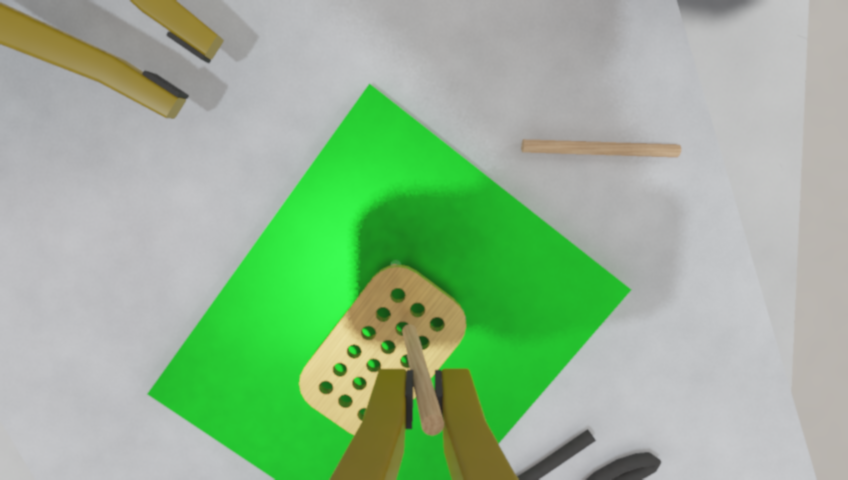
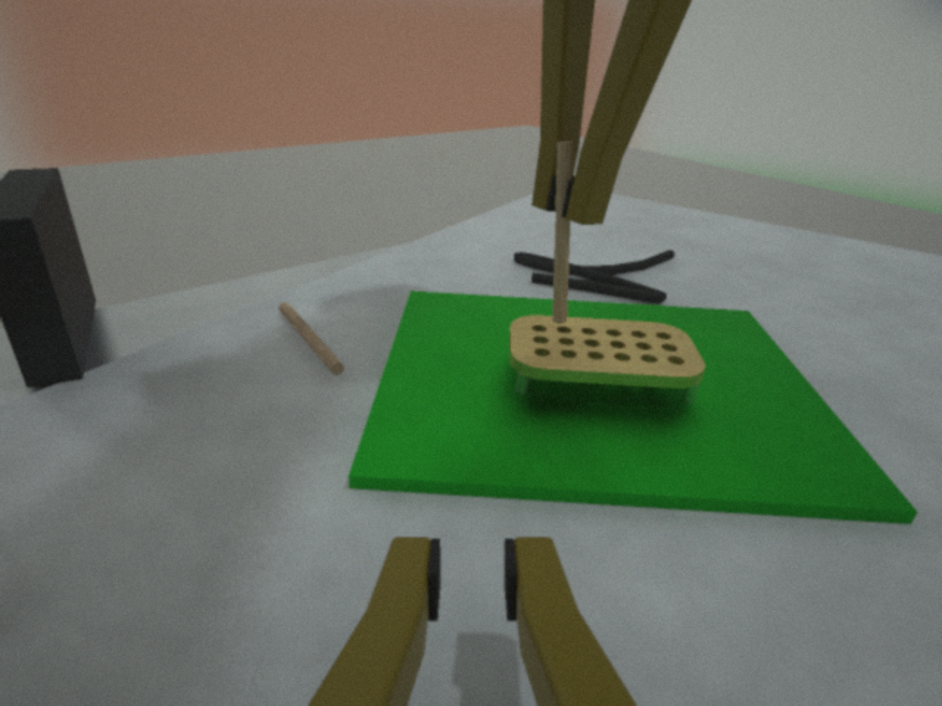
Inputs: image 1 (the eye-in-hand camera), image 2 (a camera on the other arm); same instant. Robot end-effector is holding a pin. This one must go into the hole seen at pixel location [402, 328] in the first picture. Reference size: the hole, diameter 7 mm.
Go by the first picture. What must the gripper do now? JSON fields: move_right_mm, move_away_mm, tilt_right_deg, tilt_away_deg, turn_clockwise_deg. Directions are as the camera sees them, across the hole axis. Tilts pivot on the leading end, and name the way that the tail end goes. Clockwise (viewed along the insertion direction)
{"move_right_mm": -3.0, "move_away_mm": 2.6, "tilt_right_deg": -7, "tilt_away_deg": 1, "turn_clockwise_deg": 0}
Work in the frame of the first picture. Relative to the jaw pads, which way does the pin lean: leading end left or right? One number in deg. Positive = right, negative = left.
-7
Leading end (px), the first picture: (409, 331)
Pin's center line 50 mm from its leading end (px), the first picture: (423, 387)
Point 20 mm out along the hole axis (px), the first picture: (400, 346)
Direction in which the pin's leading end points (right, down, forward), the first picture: [-0.12, -0.15, 0.98]
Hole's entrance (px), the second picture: (566, 341)
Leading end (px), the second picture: (559, 321)
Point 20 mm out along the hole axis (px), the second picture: (572, 298)
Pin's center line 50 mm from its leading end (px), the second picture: (563, 200)
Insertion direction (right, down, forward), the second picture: [-0.04, 0.87, 0.49]
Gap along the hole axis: 8.8 mm
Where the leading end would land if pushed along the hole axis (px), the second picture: (557, 339)
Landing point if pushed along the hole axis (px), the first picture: (410, 324)
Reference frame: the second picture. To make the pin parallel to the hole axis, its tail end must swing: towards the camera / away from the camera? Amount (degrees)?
Towards, 5°
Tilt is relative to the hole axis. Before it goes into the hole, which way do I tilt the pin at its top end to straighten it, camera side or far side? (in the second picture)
Camera side
